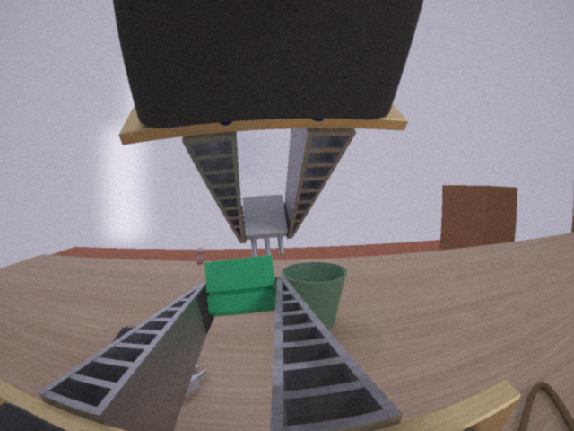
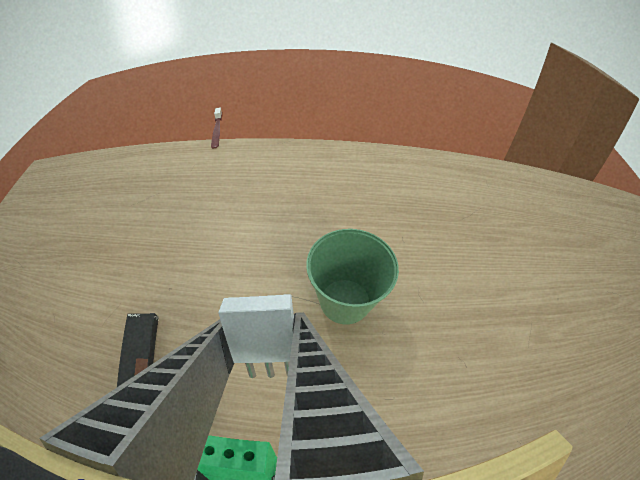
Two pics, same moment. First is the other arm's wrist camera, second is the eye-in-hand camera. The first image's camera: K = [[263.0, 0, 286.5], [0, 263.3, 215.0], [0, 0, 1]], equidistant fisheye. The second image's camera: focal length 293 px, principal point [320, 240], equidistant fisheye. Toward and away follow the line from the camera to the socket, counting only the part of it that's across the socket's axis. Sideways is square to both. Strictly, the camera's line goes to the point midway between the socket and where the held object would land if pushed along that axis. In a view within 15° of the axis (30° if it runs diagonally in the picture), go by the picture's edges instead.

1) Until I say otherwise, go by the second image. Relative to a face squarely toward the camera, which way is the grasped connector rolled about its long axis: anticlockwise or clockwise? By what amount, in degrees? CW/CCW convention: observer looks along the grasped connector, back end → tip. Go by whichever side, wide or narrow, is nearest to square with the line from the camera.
14 deg clockwise
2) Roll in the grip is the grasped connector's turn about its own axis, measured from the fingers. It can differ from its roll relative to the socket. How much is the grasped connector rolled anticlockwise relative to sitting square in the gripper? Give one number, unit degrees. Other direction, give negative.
0
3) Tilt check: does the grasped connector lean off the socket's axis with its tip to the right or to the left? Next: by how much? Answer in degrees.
3 deg left
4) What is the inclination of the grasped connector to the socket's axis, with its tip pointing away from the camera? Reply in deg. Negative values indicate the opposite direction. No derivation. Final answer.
-3
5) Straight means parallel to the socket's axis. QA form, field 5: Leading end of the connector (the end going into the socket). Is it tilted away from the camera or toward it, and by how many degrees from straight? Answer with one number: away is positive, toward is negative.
-3°
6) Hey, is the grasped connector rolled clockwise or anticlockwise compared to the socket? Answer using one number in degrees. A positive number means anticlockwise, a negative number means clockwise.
5
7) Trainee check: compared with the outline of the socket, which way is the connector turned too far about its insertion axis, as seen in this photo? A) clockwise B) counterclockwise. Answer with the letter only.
B
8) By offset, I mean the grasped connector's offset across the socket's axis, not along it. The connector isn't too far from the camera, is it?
Yes, it is.
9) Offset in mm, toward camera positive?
-22.8 mm
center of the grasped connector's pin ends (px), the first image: [268, 255]
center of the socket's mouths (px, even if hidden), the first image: [239, 261]
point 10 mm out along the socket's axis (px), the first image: [237, 239]
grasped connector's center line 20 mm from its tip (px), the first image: [265, 224]
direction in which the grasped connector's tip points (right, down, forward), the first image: [0.13, 0.92, -0.38]
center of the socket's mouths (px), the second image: [228, 453]
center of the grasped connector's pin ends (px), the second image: [271, 375]
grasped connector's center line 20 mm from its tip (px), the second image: [263, 340]
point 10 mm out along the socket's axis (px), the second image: [220, 442]
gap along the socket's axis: 0.0071 m
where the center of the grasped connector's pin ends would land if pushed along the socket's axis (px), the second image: [274, 384]
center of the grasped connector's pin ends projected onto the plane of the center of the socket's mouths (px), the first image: [270, 267]
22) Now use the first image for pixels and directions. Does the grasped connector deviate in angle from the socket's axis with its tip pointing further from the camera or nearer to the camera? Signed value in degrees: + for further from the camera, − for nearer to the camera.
-4
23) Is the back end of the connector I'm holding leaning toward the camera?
No.
